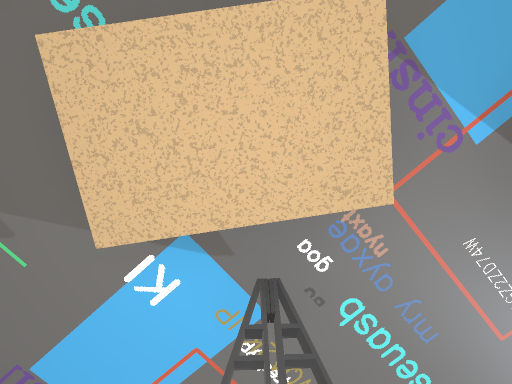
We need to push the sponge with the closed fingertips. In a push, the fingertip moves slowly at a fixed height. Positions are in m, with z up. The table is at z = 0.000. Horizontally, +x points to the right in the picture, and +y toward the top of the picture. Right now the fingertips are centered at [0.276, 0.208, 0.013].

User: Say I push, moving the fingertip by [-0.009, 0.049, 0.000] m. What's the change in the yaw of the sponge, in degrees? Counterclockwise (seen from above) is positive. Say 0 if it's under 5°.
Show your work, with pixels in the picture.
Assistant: The push goes from [267, 283] to [246, 176].
In the picture, it goes mostly up.
The center of mass is at [232, 128].
The push's line passes through the center of mass.
Pushing up, through the center of mass, slides it with almost no turn.
Answer: 0

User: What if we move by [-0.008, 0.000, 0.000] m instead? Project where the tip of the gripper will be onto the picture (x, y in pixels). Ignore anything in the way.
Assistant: [250, 284]

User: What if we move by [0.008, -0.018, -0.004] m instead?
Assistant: [283, 312]
